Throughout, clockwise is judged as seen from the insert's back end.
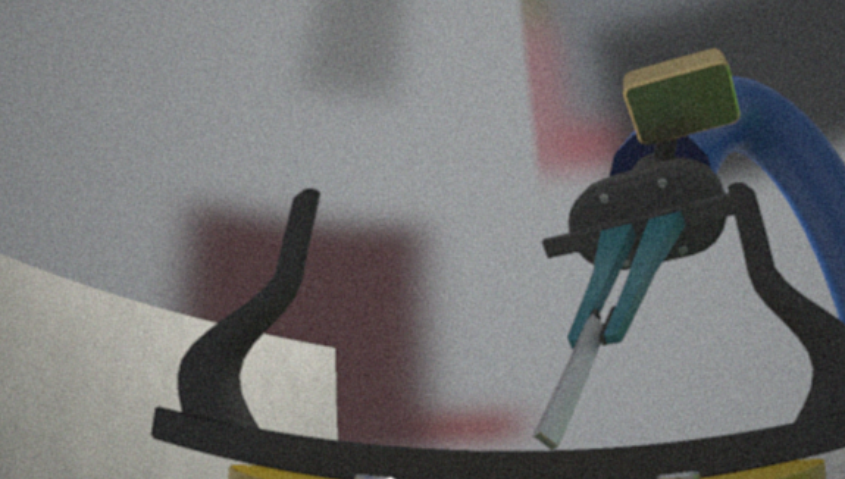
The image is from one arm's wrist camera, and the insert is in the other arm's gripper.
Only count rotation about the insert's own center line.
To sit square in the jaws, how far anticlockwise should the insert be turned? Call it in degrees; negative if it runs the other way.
+31

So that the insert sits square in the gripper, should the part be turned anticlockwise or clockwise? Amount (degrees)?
anticlockwise, 31°
